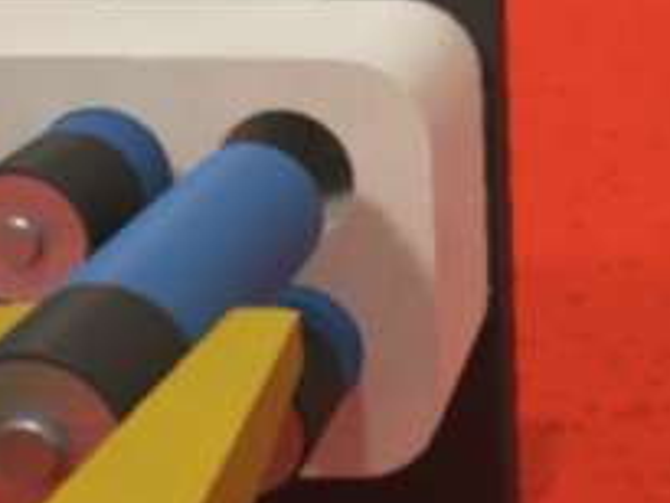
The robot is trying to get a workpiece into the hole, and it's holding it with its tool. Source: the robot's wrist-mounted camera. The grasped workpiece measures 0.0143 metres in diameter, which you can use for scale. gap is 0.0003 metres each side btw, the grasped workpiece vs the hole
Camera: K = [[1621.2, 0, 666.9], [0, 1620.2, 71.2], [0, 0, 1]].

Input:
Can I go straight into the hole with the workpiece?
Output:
Yes. It's lined up and straight, so push it straight in.
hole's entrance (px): (284, 177)
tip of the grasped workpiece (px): (254, 211)
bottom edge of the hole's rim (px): (288, 244)
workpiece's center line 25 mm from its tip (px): (163, 308)
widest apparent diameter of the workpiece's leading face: 145 px
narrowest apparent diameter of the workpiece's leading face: 132 px
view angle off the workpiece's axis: 26°
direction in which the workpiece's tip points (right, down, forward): [0.06, -0.24, 0.97]
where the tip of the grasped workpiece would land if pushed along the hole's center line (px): (284, 179)
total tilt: 0°
